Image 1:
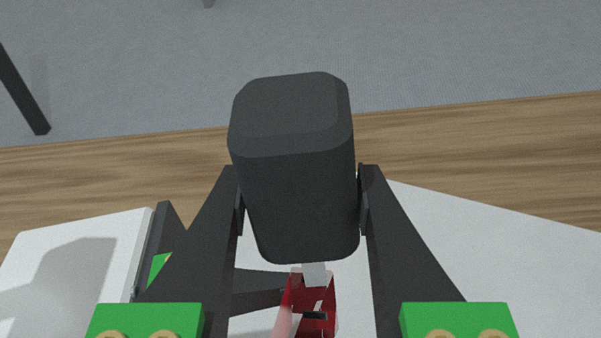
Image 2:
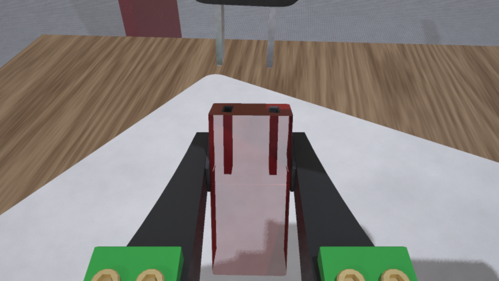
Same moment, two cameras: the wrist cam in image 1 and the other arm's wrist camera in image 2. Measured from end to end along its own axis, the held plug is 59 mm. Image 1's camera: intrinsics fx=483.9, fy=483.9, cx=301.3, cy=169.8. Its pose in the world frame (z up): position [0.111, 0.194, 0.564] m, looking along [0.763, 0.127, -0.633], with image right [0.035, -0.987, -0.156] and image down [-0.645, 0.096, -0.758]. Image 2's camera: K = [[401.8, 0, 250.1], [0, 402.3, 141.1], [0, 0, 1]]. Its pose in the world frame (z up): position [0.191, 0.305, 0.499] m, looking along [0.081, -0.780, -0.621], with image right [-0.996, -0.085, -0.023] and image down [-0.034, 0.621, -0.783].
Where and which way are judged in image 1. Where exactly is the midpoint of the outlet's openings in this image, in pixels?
[313, 297]

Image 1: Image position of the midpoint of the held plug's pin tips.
[316, 266]

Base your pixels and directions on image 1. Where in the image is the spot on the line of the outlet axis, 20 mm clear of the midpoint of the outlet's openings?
[328, 256]

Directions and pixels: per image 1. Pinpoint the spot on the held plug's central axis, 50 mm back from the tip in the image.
[293, 135]

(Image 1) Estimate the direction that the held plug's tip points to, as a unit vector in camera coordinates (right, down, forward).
[0.12, 0.73, 0.67]

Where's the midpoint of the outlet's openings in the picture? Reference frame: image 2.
[251, 109]

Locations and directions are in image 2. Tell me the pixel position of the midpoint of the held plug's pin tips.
[245, 62]

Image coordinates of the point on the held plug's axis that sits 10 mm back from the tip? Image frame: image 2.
[245, 24]

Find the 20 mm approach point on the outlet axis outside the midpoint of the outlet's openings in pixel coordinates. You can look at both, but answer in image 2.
[251, 33]

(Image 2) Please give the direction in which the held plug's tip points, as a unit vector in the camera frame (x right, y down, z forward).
[-0.03, 0.80, 0.60]

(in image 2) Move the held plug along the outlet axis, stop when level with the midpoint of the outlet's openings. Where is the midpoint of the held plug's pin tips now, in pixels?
[244, 110]

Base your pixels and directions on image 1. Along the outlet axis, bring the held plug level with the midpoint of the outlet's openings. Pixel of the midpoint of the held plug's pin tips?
[307, 292]

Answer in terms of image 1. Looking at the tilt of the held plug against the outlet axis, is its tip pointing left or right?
Right

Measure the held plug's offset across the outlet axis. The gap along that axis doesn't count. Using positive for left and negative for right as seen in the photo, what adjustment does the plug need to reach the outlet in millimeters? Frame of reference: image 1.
-2.4 mm

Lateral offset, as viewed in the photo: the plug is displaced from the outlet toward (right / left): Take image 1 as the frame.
Left

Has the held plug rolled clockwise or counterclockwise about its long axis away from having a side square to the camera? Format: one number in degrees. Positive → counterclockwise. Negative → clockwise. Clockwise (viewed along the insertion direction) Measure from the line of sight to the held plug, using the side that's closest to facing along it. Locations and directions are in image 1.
-7

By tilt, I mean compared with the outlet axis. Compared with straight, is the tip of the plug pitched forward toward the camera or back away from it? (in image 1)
The tip is pitched back away from the camera.

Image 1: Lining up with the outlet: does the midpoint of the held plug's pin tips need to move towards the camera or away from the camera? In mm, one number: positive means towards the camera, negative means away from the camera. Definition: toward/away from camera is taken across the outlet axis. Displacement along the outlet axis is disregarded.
0.9

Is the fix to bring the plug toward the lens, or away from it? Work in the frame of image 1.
Toward the lens, 0.9 mm.
